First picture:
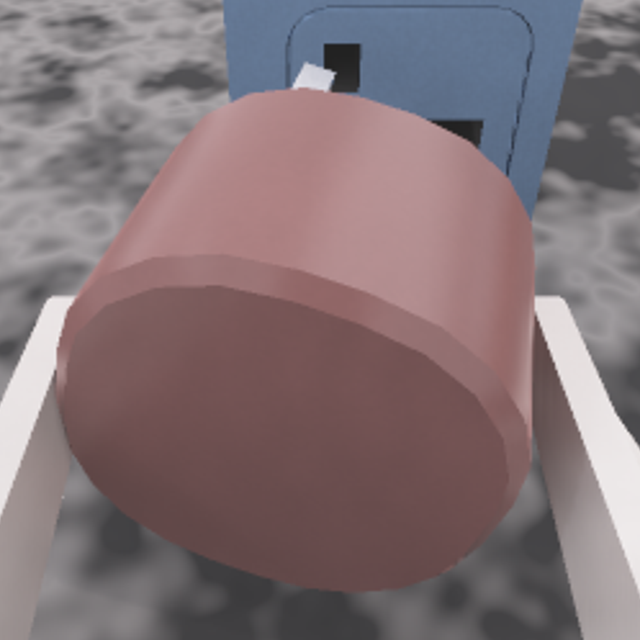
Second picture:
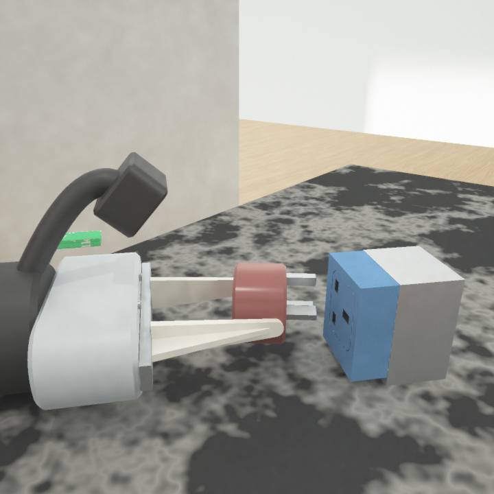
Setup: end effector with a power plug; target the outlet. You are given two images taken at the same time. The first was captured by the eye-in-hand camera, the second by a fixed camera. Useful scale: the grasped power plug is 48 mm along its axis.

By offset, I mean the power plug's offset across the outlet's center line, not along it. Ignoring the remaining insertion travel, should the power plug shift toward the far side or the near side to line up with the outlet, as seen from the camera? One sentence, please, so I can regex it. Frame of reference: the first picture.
It should shift toward the far side.
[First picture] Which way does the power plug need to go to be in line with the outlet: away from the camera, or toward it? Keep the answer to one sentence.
It needs to go away from the camera.
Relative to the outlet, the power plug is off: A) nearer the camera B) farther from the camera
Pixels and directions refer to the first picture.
A
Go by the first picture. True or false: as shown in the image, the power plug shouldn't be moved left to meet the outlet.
True
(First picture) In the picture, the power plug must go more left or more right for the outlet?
More right
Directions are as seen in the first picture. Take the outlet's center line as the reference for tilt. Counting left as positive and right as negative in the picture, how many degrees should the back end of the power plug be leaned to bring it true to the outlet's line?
-13°
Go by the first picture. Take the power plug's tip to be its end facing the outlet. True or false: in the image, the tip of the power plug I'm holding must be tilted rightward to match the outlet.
False
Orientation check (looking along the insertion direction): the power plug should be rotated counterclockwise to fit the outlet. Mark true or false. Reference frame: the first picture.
True
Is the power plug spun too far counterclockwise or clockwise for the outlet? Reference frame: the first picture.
Clockwise
